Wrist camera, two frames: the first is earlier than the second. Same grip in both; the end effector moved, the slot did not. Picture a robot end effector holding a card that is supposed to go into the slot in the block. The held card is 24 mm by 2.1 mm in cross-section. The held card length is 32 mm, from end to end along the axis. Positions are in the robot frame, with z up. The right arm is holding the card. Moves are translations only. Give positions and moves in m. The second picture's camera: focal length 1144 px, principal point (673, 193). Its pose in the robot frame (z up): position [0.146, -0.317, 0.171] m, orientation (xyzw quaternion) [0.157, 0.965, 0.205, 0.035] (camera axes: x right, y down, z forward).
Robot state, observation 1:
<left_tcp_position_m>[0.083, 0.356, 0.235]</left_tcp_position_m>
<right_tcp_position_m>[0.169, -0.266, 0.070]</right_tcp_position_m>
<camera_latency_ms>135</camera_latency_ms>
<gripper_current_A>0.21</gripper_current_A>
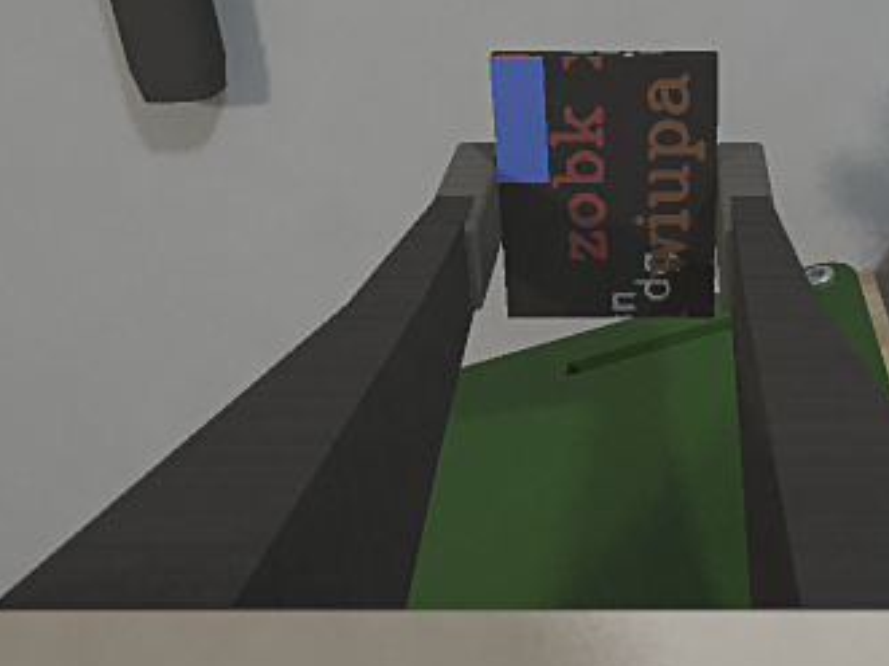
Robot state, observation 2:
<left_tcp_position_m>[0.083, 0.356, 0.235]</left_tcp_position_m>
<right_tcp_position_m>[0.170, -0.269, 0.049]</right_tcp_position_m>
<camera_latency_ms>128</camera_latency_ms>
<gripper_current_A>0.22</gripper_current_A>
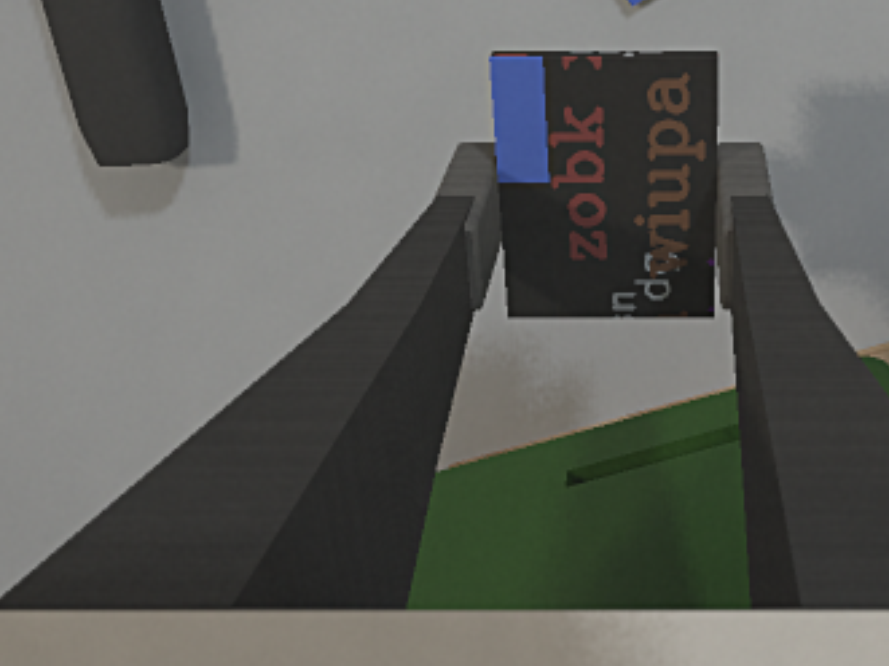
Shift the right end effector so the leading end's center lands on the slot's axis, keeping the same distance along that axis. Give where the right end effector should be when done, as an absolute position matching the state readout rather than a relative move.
[0.172, -0.269, 0.047]

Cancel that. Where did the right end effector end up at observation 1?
[0.169, -0.266, 0.070]

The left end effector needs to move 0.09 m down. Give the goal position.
[0.083, 0.356, 0.145]
